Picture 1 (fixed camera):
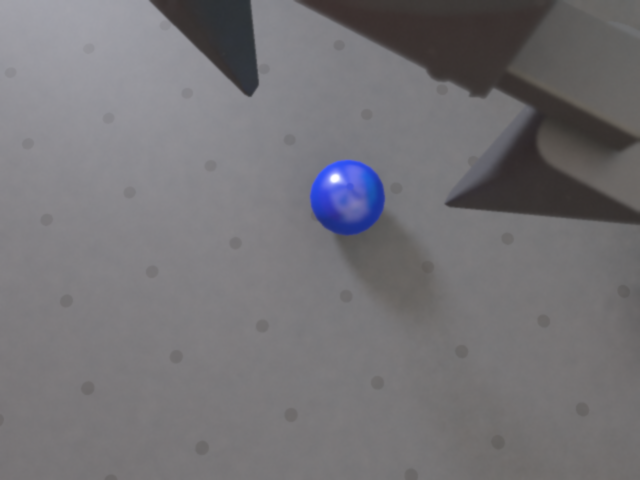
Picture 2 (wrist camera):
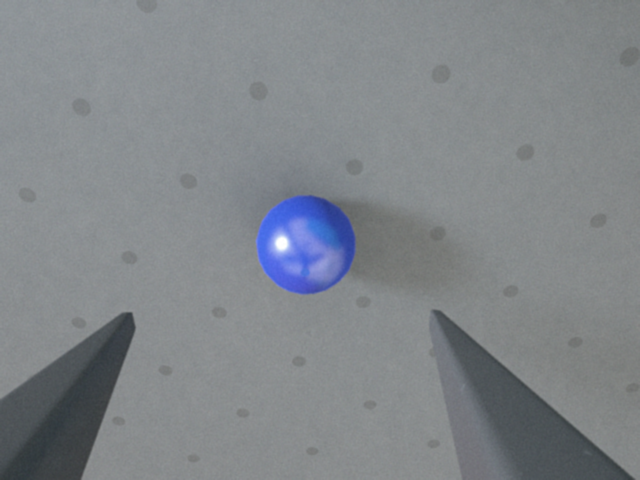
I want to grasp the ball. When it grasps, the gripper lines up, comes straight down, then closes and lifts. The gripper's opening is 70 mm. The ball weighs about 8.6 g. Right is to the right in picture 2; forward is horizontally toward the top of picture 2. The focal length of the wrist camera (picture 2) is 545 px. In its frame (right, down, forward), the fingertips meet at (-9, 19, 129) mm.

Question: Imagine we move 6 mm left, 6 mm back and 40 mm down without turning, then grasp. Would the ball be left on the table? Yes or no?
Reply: No

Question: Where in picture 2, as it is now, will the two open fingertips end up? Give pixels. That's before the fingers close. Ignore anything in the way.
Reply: (156, 254) and (385, 252)
